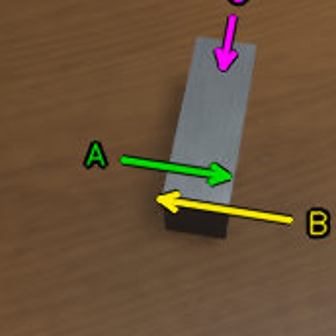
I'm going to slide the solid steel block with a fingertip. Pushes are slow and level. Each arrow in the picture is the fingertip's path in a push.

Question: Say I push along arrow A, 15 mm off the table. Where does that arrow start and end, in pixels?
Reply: From (123, 160) to (227, 176)

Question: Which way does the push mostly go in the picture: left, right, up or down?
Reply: right

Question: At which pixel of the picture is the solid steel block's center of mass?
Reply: (211, 136)

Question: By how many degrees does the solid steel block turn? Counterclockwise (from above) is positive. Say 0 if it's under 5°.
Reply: 35
